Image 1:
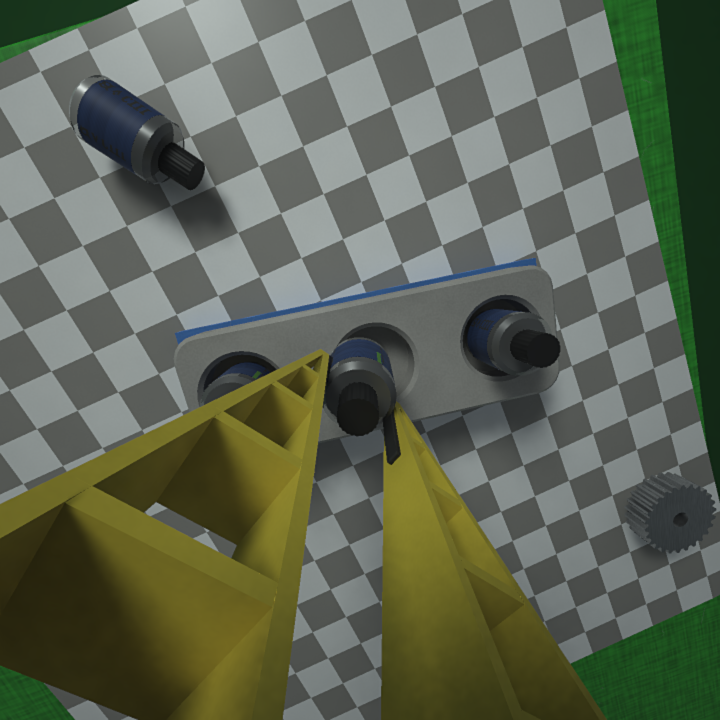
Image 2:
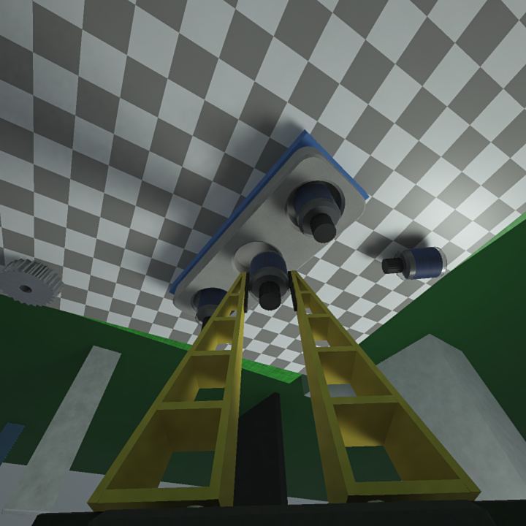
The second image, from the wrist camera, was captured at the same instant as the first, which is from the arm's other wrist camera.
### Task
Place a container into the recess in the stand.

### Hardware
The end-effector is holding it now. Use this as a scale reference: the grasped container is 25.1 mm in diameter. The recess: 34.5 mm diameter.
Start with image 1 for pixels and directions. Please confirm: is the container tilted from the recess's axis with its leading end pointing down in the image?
No
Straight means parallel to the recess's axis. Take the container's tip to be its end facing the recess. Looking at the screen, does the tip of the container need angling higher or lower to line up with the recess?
Lower
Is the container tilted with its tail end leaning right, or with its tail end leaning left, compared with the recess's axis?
Left
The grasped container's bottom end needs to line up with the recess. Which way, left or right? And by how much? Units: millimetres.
Right, 7.7 mm
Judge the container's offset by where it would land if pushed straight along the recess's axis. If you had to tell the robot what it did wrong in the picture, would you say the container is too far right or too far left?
I'd say it's too far left.
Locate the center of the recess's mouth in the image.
(375, 367)
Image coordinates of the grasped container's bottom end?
(359, 365)
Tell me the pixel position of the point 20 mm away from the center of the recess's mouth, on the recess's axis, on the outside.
(383, 378)
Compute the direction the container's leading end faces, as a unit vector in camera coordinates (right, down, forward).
[0.01, -0.34, 0.94]
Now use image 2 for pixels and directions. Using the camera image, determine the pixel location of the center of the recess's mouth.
(257, 262)
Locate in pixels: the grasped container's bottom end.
(267, 264)
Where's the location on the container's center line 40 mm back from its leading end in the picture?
(269, 298)
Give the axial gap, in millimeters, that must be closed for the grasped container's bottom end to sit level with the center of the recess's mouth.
6.6 mm
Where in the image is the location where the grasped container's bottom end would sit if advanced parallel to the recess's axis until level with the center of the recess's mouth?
(267, 259)
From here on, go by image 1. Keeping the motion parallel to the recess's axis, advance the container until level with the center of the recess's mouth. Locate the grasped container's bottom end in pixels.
(357, 362)
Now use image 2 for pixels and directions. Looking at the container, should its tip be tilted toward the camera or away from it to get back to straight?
toward
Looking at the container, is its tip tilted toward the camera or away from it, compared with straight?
away
